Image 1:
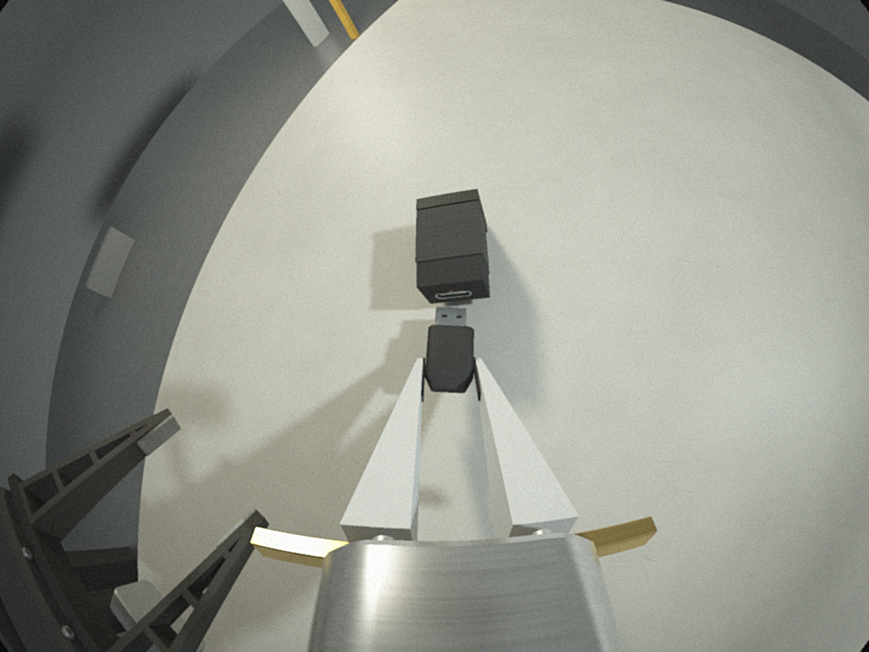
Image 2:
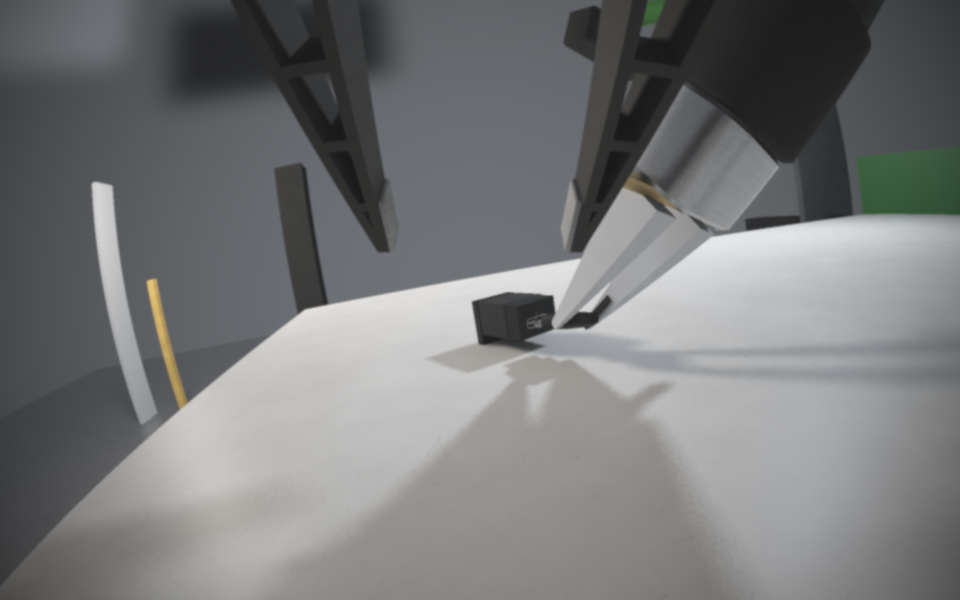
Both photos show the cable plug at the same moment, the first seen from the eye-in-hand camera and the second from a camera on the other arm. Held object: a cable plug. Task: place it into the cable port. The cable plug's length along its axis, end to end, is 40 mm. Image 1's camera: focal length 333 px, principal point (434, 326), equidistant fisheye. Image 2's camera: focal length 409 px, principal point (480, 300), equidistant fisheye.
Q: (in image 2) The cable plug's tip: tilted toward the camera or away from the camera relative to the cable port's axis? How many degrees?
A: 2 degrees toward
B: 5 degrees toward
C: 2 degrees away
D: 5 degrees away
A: D
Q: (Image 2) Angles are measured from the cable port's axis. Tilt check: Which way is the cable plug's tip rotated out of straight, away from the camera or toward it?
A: The tip is rotated 5° away from the camera.
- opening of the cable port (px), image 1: (453, 294)
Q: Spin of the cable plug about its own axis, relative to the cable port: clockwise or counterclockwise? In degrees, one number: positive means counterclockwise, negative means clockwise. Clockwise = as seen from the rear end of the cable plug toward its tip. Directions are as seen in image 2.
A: -15
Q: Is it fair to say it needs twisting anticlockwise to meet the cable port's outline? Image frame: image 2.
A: Yes
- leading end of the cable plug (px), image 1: (452, 309)
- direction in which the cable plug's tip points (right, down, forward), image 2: [-0.49, 0.13, 0.86]
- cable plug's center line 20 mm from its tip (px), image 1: (450, 348)
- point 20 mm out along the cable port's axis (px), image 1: (454, 335)
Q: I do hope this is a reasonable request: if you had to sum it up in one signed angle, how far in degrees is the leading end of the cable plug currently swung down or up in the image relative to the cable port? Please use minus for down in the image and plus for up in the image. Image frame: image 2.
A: -10°
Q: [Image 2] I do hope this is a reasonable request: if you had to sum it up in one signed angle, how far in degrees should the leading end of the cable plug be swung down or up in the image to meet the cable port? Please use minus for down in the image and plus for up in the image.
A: +10°
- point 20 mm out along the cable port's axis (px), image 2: (559, 324)
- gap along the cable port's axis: 7.1 mm
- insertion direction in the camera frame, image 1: [-0.01, -0.96, 0.29]
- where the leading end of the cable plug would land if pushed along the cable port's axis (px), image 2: (536, 323)
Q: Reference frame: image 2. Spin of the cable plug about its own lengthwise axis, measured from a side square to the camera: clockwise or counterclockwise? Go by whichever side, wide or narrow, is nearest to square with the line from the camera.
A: clockwise
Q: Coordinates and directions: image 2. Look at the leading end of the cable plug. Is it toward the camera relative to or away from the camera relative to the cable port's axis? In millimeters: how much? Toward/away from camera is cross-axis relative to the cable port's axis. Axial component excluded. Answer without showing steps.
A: 0.7 mm toward
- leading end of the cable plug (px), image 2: (543, 324)
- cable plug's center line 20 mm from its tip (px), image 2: (565, 321)
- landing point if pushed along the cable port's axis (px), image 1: (451, 295)
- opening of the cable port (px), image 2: (537, 321)
